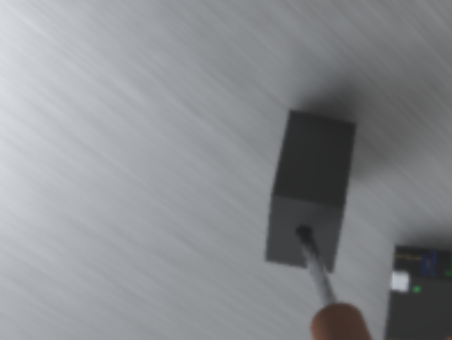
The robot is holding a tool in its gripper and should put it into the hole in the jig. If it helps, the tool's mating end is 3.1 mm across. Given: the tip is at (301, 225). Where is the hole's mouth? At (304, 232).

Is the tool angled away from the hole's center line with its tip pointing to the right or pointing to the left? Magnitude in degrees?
15° left

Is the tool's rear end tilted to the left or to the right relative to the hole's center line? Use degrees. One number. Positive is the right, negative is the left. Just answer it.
+15

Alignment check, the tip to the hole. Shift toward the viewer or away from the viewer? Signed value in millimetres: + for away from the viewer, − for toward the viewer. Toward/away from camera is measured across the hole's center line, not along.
+1.9

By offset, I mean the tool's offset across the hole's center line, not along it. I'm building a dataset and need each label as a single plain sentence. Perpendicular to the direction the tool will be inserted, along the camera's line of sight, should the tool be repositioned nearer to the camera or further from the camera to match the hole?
It should be repositioned further from the camera.

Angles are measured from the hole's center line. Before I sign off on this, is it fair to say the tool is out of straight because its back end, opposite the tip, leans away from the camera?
No

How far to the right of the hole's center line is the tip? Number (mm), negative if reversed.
-0.9

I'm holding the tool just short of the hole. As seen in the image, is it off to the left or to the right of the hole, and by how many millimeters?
To the left, 0.9 mm

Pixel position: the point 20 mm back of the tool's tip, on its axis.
(320, 278)

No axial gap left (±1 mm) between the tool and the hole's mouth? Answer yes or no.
yes

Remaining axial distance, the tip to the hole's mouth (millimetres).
0.2 mm

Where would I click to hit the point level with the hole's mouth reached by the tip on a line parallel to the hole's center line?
(301, 224)

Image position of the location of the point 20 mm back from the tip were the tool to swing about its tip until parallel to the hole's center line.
(288, 294)
